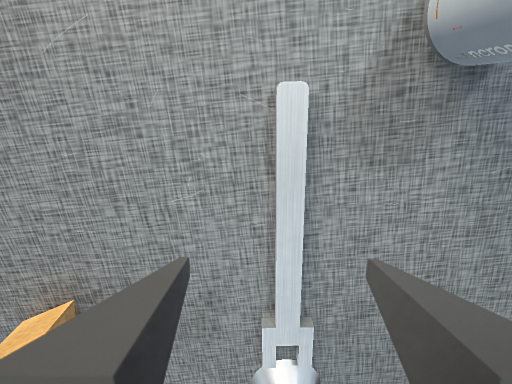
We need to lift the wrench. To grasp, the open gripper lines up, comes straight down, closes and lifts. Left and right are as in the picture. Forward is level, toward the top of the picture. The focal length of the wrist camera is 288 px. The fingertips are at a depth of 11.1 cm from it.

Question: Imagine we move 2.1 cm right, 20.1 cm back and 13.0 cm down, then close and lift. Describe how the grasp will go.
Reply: It swings in the fingers, since they grip too far from its center of mass.

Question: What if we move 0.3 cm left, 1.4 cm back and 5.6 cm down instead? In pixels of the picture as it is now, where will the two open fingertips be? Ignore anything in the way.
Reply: [207, 231] and [323, 232]

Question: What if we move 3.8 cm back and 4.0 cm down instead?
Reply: [210, 281] and [331, 282]

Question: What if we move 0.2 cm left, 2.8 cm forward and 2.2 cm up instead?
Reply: [158, 227] and [402, 229]

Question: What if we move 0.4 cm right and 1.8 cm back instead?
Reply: [203, 303] and [370, 305]

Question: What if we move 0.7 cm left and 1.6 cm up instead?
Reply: [156, 294] and [362, 296]

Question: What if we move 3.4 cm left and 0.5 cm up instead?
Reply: [93, 273] and [278, 275]

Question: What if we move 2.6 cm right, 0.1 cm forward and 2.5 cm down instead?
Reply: [256, 232] and [402, 233]

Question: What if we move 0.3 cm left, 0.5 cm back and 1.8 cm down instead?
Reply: [193, 250] and [344, 252]
